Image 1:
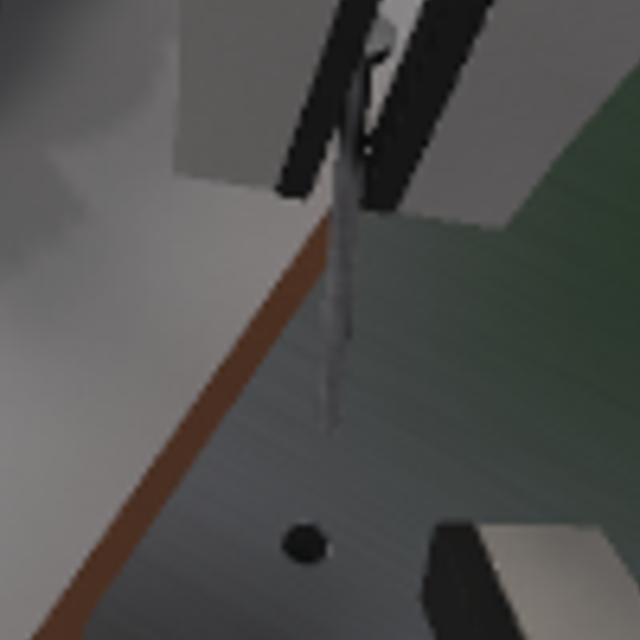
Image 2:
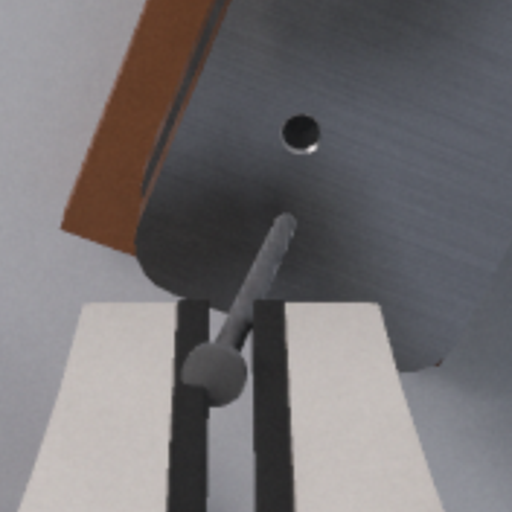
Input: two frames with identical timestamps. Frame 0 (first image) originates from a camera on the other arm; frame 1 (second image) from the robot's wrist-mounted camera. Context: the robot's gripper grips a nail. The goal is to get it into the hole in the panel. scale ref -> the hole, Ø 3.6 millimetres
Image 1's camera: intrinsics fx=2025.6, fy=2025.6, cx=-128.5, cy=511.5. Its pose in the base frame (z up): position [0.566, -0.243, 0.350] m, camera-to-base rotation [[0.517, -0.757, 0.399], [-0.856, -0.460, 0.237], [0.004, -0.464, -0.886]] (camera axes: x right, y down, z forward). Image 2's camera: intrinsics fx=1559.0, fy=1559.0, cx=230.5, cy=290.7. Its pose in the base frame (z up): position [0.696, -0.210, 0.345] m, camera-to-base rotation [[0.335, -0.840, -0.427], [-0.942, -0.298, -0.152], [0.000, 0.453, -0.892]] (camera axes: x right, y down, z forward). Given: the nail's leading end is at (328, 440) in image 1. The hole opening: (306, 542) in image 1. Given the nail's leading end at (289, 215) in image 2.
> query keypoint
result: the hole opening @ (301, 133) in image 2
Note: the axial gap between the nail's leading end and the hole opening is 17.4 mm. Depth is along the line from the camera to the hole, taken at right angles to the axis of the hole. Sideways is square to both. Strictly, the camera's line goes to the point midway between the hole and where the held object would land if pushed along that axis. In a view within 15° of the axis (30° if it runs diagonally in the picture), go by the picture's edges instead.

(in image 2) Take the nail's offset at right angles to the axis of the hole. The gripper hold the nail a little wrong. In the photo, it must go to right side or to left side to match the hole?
Right side
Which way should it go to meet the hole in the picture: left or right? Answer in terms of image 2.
Right
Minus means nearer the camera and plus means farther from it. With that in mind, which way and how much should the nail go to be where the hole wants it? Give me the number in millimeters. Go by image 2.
-0.6 mm
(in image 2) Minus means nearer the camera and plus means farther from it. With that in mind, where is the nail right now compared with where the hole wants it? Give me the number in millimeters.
+0.6 mm
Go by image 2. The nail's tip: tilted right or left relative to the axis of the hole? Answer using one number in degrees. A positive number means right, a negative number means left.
+9
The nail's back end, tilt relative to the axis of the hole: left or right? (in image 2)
left
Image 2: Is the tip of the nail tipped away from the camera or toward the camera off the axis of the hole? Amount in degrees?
away, 9°
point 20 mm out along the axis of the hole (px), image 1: (360, 416)
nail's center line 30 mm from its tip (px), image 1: (352, 130)
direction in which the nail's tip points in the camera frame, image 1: [0.13, 0.60, 0.79]
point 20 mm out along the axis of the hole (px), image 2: (310, 219)
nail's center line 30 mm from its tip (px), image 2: (233, 335)
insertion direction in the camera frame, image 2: [0.00, -0.45, 0.89]
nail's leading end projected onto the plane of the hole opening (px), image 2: (283, 141)
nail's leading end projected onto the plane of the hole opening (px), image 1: (284, 547)
